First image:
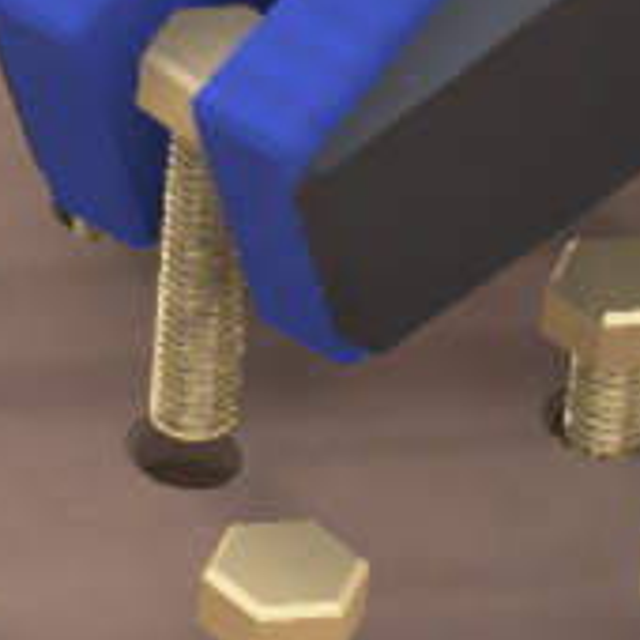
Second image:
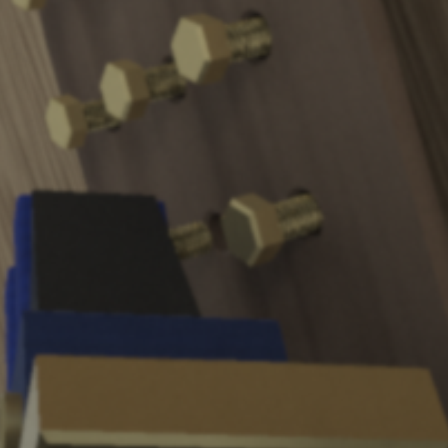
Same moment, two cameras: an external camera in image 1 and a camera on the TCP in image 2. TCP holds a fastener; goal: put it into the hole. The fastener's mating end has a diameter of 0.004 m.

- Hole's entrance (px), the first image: (190, 448)
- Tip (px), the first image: (192, 415)
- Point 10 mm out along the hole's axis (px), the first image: (204, 269)
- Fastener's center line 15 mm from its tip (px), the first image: (215, 143)
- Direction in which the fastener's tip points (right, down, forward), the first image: [-0.04, 0.82, 0.57]
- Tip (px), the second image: (203, 237)
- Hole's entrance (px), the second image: (216, 233)
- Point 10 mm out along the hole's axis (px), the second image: (144, 254)
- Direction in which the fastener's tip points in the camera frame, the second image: [0.90, -0.25, 0.37]
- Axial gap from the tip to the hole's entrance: 1.8 mm
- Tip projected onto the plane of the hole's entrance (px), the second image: (216, 233)
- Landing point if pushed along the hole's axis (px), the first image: (190, 448)
